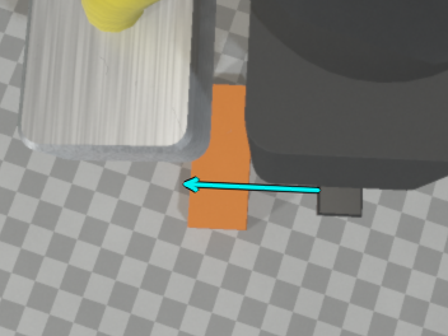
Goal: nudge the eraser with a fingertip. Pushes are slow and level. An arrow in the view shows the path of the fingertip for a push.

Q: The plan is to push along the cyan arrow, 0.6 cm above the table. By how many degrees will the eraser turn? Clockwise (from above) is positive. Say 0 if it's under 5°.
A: 46
